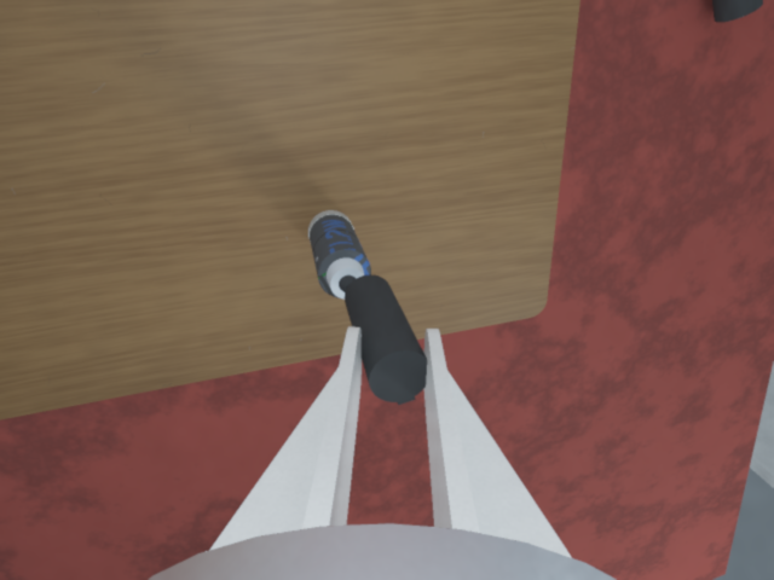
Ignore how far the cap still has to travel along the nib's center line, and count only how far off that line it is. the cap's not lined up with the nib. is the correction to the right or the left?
to the left

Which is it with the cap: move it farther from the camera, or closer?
Move it closer to the camera, 3.7 mm.

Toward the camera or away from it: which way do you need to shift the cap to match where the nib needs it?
Toward

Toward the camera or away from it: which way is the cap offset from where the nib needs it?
Away
